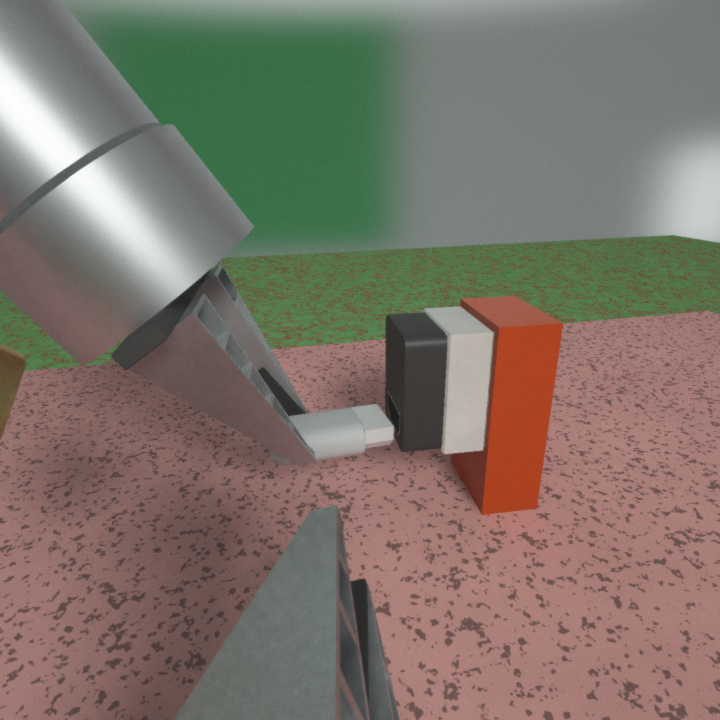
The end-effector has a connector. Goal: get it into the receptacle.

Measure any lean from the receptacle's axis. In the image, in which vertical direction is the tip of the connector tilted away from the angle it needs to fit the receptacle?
Up
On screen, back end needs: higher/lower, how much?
Higher, 3°
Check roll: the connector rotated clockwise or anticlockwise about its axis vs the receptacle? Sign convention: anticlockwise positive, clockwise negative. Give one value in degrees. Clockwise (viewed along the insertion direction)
0
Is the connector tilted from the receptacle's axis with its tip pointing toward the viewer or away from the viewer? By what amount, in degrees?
7 deg away
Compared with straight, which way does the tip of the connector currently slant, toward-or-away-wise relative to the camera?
Away from the camera
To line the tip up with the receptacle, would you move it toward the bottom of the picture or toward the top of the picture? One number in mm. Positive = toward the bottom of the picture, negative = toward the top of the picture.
-4.2
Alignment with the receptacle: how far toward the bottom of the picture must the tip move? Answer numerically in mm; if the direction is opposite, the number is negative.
-4.2
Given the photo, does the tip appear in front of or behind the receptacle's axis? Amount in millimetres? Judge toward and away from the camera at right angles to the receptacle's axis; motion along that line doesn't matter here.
Hard to tell from this view: probably between 4.0 mm in front and 7.0 mm behind. I'd look again from closer, or from another side.
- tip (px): (385, 425)
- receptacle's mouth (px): (393, 415)
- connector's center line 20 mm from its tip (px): (343, 431)
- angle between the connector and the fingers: 55 deg
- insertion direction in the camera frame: [0.99, -0.07, 0.14]
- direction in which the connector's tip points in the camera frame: [0.96, -0.11, 0.27]
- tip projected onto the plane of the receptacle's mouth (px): (394, 424)
